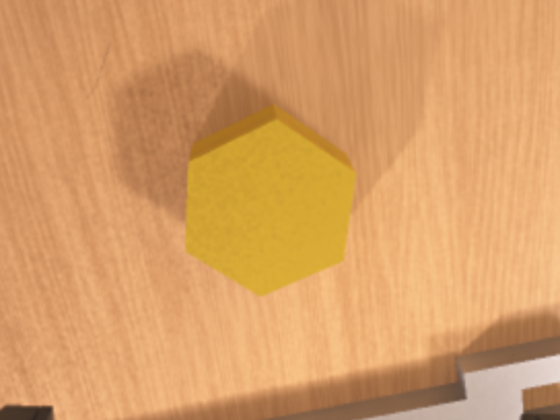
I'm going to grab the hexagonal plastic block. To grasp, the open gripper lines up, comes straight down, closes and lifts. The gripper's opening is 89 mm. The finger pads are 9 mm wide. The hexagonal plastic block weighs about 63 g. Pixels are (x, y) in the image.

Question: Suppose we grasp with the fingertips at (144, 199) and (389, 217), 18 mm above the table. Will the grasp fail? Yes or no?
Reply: No
